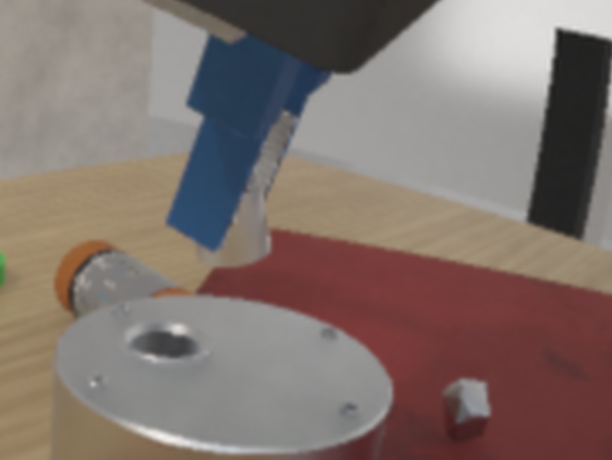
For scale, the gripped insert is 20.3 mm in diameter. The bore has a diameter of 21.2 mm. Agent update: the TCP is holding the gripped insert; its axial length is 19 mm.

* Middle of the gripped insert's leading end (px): [234, 251]
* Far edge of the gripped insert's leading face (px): [233, 237]
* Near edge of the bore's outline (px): [163, 354]
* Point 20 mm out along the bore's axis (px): [171, 276]
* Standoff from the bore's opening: 33.1 mm
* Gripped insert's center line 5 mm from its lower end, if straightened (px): [236, 234]
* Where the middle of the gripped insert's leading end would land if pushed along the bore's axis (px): [221, 361]
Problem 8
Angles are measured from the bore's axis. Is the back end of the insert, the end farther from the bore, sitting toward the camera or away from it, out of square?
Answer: Toward the camera
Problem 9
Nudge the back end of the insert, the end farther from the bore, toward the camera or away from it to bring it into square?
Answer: Away from it
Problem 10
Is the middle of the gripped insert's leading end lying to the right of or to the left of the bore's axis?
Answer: Right
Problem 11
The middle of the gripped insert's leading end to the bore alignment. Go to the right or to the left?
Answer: Left
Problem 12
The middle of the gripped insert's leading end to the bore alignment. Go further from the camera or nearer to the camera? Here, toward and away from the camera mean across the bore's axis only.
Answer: Further
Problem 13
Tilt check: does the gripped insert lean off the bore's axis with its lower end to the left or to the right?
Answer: Right
